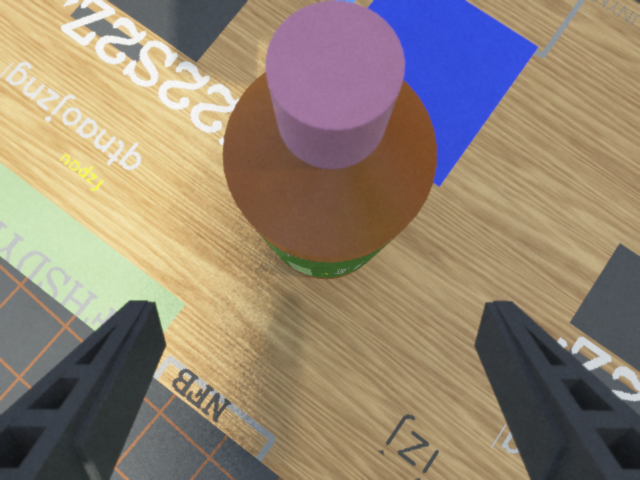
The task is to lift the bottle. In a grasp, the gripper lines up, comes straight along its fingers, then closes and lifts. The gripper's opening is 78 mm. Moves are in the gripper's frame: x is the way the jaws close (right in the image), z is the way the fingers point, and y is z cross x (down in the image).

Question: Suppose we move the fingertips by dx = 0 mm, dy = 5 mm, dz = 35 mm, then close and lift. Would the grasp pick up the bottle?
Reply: No.

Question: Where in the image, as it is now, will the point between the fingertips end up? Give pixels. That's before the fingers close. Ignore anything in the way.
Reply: [319, 259]

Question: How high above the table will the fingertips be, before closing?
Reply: 104 mm

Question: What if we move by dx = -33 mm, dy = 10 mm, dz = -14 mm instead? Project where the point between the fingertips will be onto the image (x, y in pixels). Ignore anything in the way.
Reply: [177, 395]

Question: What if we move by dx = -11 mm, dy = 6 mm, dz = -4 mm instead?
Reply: [275, 353]
